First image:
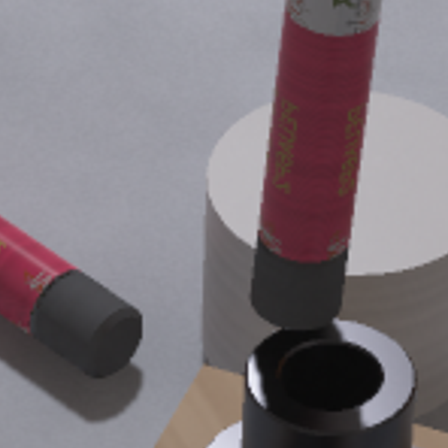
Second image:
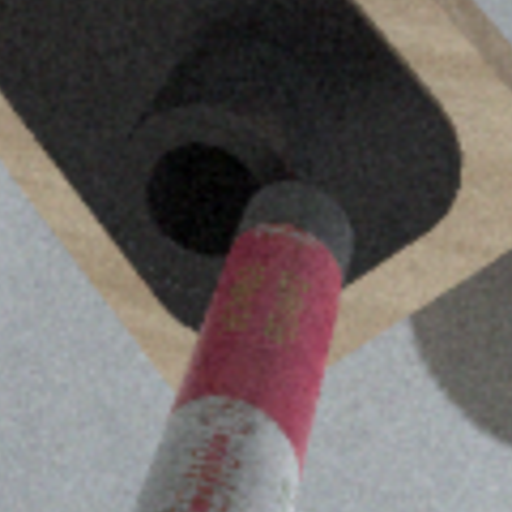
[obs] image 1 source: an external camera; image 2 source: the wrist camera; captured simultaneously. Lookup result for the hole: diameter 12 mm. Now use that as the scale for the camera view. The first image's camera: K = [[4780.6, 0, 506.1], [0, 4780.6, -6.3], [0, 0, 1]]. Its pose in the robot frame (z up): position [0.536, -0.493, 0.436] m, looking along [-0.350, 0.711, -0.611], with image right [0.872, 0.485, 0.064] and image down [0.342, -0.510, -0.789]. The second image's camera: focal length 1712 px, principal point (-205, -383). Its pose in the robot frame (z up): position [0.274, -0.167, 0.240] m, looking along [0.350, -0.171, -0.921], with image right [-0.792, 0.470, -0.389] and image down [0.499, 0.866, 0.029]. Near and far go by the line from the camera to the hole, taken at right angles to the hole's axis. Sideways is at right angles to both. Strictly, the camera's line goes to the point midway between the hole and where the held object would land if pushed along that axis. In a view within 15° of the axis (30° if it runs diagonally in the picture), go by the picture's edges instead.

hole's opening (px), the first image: (330, 374)
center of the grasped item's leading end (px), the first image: (295, 306)
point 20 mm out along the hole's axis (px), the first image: (338, 246)
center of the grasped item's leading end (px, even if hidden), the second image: (298, 229)
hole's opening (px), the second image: (203, 201)
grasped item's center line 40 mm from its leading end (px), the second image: (237, 432)
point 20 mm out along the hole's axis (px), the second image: (169, 272)
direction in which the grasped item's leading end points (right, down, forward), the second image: [0.39, -0.09, 0.91]
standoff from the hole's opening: 2.5 mm
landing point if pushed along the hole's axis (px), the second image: (301, 220)
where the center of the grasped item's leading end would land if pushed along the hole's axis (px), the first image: (294, 322)
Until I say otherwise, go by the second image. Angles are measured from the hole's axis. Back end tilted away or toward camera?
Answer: away
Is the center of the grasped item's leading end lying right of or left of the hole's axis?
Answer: right
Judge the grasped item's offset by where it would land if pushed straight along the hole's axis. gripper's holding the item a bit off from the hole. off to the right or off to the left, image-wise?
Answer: to the right
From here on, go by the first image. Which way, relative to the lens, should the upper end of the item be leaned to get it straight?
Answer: Toward the lens
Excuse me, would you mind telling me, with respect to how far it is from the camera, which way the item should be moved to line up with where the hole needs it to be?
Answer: Nearer the camera
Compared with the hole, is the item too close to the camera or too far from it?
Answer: Too far
